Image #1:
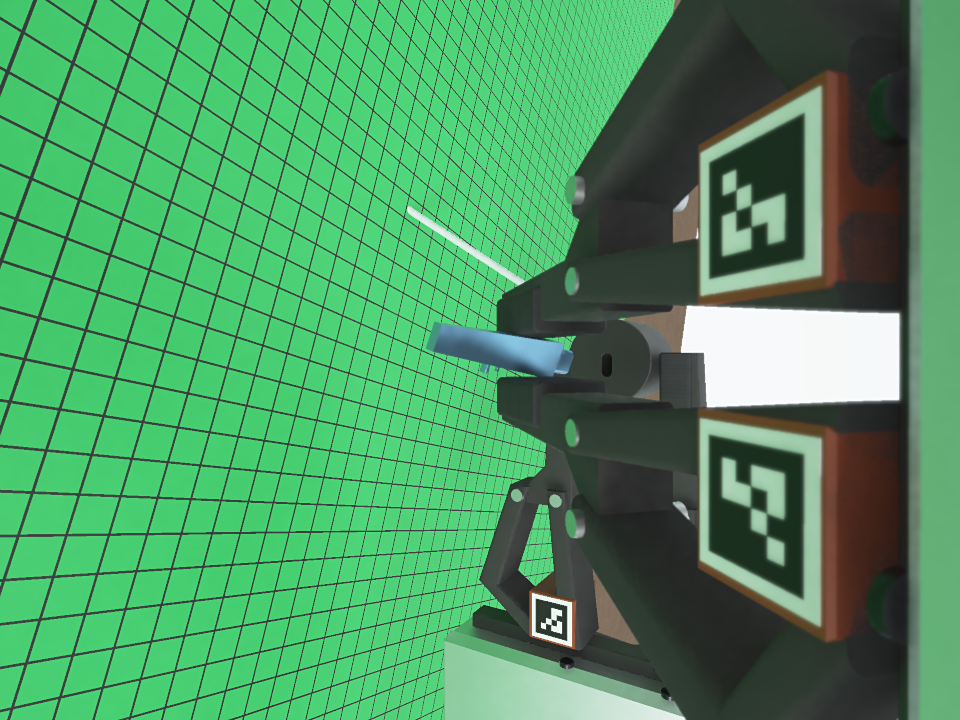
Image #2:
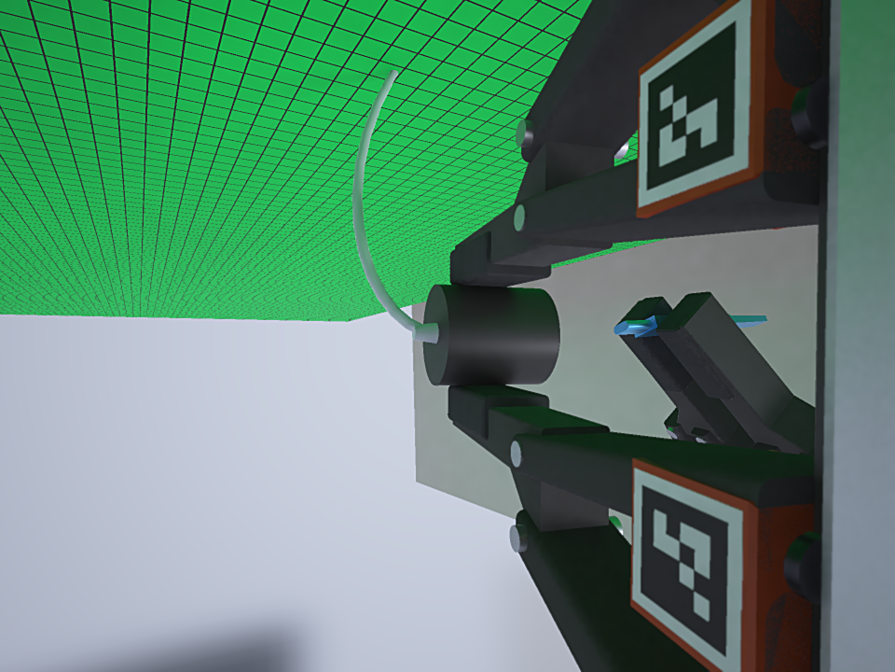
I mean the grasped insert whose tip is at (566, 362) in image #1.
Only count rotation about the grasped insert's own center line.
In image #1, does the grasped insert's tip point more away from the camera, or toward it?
away

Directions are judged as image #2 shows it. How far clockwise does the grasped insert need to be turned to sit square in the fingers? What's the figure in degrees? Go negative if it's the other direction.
+19

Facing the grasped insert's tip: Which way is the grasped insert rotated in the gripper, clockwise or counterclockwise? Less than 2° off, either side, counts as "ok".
counterclockwise
